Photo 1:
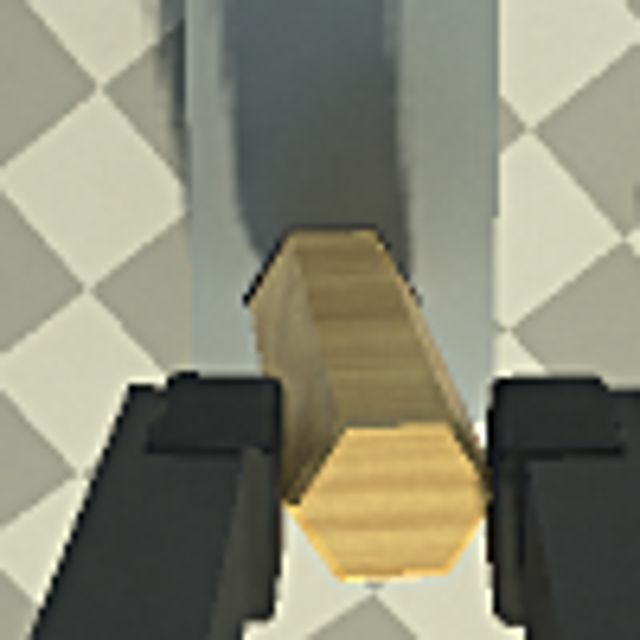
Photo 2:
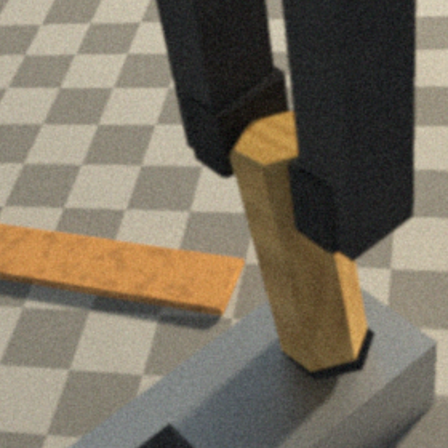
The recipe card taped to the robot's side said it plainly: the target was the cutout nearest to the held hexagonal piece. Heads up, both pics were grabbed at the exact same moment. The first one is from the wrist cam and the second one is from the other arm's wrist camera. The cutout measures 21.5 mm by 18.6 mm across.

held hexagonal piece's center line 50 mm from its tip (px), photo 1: [387, 476]
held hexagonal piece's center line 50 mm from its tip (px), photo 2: [284, 160]
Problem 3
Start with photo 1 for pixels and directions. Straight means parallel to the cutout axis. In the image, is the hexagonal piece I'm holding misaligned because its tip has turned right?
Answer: No
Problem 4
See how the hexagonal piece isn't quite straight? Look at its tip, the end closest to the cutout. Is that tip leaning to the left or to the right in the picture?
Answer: Left
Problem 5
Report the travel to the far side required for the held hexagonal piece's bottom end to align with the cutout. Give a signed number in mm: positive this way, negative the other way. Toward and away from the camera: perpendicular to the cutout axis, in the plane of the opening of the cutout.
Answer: 1
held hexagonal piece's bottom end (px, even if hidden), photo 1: [331, 297]
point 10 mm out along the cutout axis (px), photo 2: [325, 314]
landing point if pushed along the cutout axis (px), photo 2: [325, 345]
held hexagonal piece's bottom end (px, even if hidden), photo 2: [325, 341]
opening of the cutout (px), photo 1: [331, 300]
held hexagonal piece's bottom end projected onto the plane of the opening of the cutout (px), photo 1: [332, 293]
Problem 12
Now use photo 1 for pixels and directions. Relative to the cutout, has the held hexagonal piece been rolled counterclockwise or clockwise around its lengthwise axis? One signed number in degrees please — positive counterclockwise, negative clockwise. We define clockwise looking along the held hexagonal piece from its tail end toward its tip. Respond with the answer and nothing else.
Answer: 0
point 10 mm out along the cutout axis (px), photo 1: [329, 329]
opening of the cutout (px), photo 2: [328, 343]
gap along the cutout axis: 1 mm
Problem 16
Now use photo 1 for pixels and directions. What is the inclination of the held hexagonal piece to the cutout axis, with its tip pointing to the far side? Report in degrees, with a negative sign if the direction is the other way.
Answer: 1
